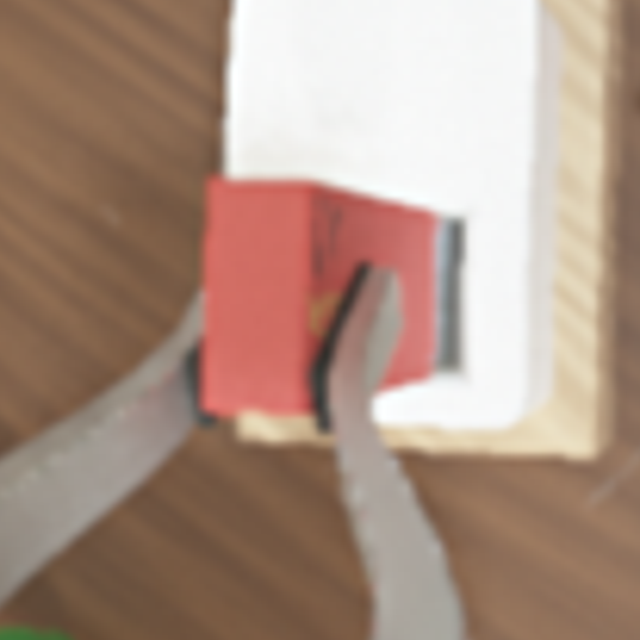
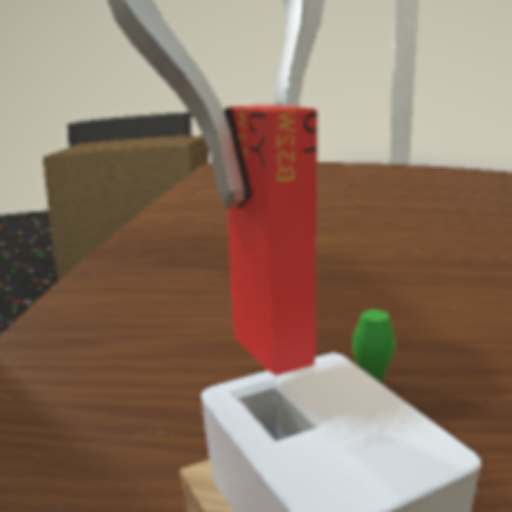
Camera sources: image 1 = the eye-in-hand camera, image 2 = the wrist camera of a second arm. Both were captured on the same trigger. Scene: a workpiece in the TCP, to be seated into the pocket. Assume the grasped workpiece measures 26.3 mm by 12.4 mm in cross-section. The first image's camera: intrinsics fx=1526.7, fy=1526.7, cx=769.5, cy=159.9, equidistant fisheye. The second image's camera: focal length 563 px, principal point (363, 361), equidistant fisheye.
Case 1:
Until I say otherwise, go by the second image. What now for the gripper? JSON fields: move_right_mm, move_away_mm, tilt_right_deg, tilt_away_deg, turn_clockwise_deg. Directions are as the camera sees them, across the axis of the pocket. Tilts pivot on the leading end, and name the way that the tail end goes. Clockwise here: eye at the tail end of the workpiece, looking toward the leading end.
{"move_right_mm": 0.0, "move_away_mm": 0.0, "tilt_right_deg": 0, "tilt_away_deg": 0, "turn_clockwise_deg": 0}

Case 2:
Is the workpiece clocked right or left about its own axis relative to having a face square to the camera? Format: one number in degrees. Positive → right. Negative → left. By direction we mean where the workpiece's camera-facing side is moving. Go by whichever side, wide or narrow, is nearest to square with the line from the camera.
+25
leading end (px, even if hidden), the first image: (396, 293)
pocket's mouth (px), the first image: (422, 293)
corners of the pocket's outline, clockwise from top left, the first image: (386, 210), (463, 212), (459, 376), (382, 373)
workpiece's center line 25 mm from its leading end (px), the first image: (353, 294)
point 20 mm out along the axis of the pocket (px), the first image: (393, 293)
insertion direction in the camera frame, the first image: [0.00, 0.08, 1.00]
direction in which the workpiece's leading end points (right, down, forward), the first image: [0.00, 0.08, 1.00]
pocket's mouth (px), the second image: (275, 407)
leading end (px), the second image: (272, 352)
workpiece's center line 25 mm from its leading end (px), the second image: (270, 268)
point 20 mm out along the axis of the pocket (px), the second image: (272, 347)
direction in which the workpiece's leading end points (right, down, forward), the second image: [-0.04, 0.88, 0.48]
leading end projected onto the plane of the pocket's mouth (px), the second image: (275, 407)
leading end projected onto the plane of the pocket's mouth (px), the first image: (422, 293)
